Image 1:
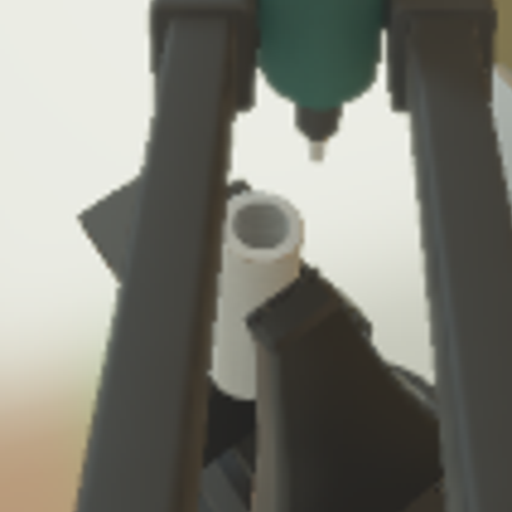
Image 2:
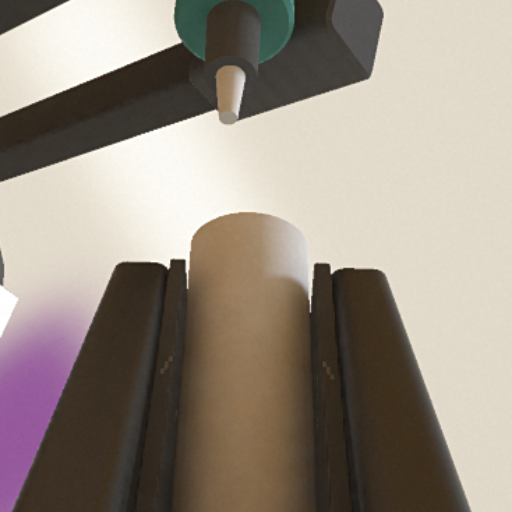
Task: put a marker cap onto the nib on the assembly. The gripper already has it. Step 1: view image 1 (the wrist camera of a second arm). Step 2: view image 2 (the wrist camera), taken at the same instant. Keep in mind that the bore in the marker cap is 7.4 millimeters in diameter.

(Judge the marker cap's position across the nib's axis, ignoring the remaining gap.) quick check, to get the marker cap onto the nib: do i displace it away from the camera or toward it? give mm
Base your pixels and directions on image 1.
away from the camera, 2 mm

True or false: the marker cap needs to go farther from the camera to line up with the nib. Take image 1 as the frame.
True

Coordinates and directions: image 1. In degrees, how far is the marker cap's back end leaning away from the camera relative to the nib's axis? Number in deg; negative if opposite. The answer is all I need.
-2

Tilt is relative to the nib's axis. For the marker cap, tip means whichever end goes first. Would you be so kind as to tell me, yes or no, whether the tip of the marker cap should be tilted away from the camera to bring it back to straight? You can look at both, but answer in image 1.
No

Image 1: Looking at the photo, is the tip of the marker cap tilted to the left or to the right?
To the right.

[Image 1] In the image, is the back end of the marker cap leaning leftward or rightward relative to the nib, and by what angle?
Leftward, 4°
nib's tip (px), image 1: (316, 157)
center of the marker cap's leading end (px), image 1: (261, 225)
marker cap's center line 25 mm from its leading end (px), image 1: (250, 341)
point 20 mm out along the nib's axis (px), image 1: (313, 256)
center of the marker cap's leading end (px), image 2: (248, 245)
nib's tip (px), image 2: (228, 117)
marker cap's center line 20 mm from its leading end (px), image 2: (245, 450)
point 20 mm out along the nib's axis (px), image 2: (218, 278)
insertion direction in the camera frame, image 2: [0.04, -0.70, 0.71]
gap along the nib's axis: 11 mm
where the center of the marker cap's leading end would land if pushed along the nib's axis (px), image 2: (251, 165)
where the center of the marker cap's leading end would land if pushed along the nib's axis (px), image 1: (260, 169)

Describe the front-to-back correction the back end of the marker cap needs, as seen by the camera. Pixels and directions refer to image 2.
Leaning toward the camera

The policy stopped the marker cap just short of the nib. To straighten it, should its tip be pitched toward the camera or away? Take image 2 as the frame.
Its tip should be pitched away from the camera.
